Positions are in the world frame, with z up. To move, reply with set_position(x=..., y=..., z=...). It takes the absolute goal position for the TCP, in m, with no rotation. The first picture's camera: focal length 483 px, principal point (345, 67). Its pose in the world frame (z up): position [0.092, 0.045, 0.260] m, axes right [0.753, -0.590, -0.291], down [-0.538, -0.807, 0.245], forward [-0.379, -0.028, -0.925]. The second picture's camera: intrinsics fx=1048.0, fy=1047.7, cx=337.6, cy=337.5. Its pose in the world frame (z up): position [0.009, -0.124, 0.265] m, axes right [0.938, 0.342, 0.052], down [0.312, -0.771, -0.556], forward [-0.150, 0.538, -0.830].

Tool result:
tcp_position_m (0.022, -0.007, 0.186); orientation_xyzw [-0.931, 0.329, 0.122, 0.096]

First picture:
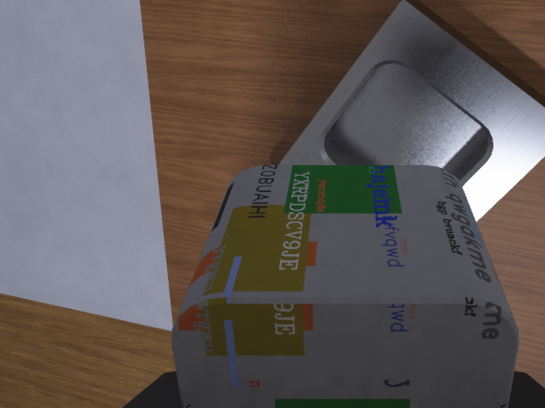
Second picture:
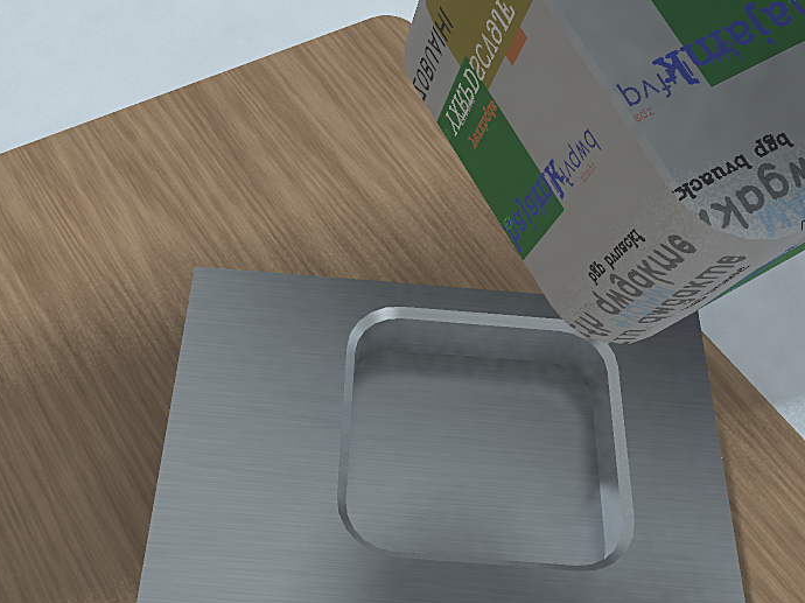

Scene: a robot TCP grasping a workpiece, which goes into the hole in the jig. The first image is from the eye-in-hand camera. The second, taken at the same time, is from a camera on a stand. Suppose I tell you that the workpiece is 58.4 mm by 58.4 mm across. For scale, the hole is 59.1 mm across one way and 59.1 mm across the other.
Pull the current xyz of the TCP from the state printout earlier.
(0.022, -0.007, 0.186)
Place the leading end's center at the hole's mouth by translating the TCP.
set_position(x=0.015, y=-0.012, z=0.093)
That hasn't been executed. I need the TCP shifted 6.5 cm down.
set_position(x=0.022, y=-0.007, z=0.121)
